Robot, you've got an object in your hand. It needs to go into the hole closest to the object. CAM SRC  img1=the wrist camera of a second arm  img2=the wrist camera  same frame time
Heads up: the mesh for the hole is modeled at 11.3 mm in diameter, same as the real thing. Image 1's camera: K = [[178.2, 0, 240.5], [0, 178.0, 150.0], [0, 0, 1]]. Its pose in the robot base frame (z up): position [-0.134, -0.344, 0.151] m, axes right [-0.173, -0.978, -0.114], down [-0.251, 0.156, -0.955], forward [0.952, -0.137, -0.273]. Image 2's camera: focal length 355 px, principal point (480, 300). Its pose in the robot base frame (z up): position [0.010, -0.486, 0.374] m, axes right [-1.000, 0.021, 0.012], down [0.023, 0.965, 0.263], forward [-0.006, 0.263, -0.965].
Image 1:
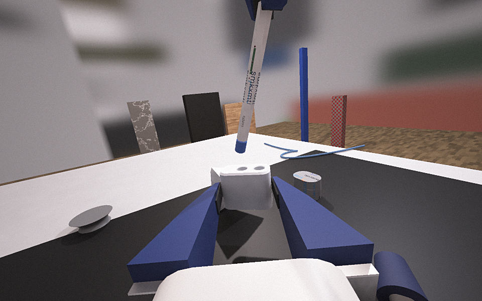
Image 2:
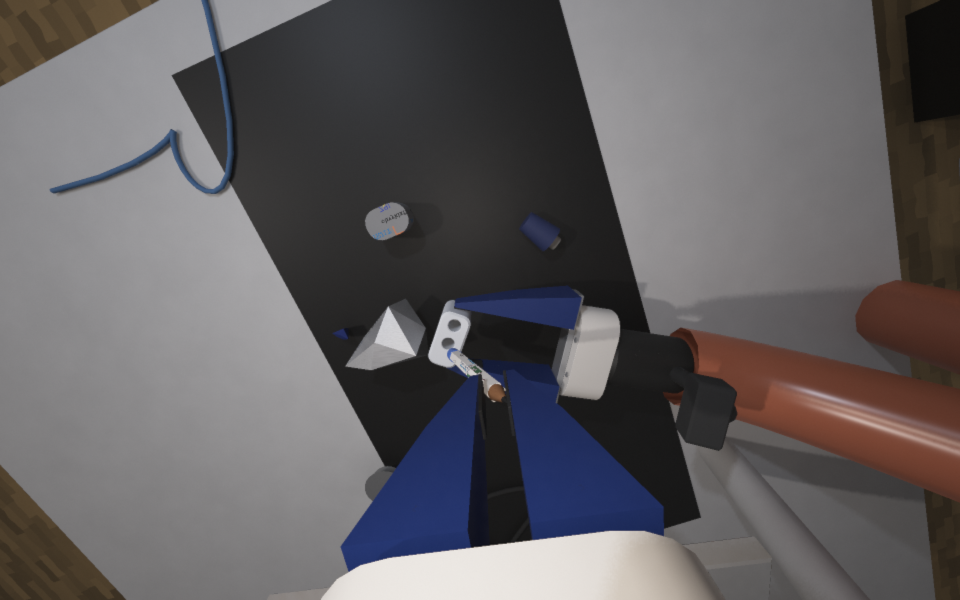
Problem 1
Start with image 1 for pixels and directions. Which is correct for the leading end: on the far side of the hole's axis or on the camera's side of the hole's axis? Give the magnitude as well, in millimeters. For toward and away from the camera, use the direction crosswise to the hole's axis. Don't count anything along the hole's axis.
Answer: Camera's side, 5.5 mm
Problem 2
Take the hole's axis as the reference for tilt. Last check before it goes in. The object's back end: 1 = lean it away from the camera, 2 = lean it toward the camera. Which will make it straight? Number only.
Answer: 1
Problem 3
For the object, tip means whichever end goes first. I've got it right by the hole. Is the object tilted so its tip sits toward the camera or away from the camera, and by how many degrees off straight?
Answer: Tip away from the camera, 14°
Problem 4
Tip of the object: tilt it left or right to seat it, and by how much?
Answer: Right by 15°
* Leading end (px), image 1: (239, 151)
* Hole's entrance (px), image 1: (241, 168)
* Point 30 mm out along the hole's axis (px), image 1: (238, 140)
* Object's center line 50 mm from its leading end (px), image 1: (248, 100)
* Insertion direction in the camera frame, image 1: [0.11, 0.96, 0.26]
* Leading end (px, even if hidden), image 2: (452, 353)
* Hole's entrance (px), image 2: (448, 344)
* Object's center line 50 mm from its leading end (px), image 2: (467, 366)
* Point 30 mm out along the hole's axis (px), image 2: (445, 358)
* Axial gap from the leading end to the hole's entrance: 19.9 mm
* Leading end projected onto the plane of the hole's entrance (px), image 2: (454, 344)
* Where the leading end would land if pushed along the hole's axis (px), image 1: (242, 170)
